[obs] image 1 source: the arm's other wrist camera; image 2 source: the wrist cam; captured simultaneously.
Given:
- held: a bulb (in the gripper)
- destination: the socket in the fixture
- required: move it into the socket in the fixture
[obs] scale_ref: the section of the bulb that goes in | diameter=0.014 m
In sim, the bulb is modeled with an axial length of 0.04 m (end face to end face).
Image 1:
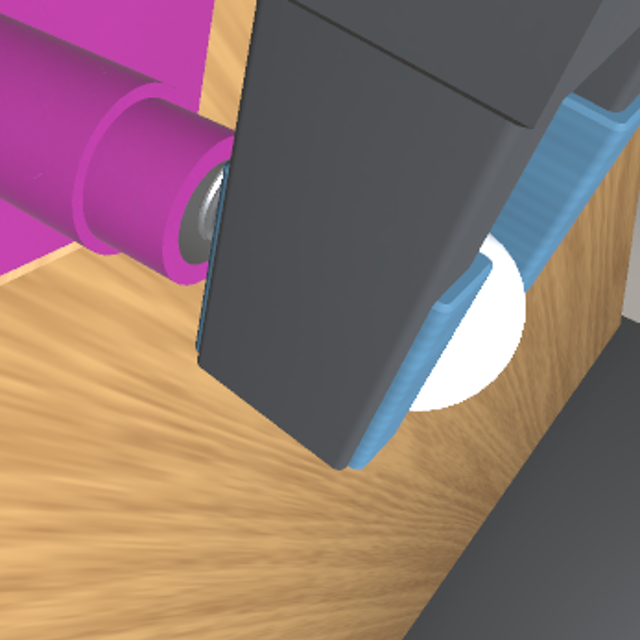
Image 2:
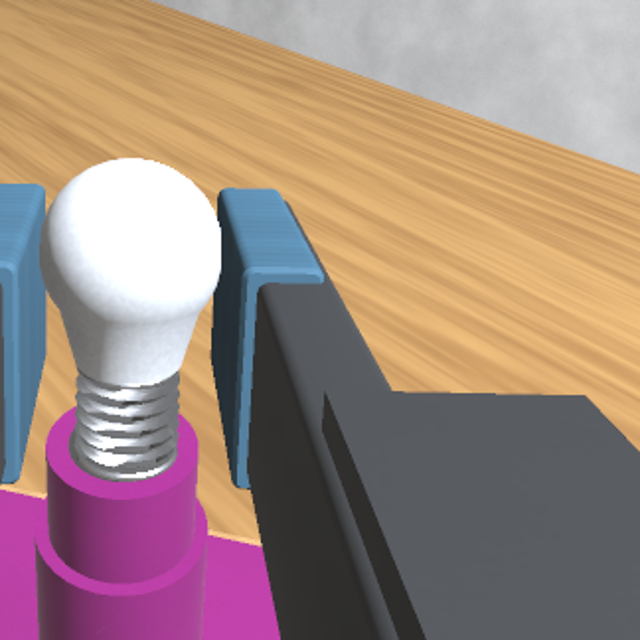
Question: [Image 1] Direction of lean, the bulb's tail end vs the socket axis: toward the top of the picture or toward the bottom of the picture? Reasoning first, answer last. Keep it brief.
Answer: Leading end at [229, 190]
30 mm back along its center line: [424, 318]
If it were straight, that would be at [436, 289]
The difference has a component of 31.2 px toward the bottom of the picture
At about 9.05 px/mm, that's 31.2 / 9.05 = 3.4 mm
Its tail end leans asin(3.4 / 30) = 7° that way, so its leading end points toward the top of the picture
So: down
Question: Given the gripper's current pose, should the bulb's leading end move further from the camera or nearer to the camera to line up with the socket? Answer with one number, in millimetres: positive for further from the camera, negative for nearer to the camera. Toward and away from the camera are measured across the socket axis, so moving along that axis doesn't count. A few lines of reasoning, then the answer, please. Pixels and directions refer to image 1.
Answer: Image 1: leading end at [229, 190], socket at [214, 213]
Image 2: leading end at [126, 454], socket at [122, 443]
Let g be the gap along the axis, d the offset away from image 1's camera, and s the offset downward in image 1
s ≈ -3.5 mm
In image 1 it looks 0.4 mm out along the axis: 0.87 g + 0.5 d + 0.01 s = 0.4
In image 2 it looks 0.6 mm across the axis (right is positive): -0.68 d + 0.73 s = 0.6
Solving: g = 3.2 mm, d = -4.6 mm
So: 4.6
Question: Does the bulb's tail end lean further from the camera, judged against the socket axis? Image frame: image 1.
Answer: yes
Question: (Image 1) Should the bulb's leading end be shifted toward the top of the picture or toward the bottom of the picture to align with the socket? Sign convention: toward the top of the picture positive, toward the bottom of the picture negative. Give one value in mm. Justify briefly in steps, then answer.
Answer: Leading end at [229, 190], socket at [214, 213]
Gap along the axis ≈ 3.1 mm
Pushed straight in, it lands at [211, 181]
Its miss has a component of 27.2 px toward the top of the picture
Scale that way ≈ 7.77 px/mm
Offset = 27.2 / 7.77 = 3.5 mm
So: -3.5
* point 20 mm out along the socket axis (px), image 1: [337, 274]
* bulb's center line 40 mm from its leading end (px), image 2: [132, 165]
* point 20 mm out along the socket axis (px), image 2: [123, 323]
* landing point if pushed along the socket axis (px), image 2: [126, 472]
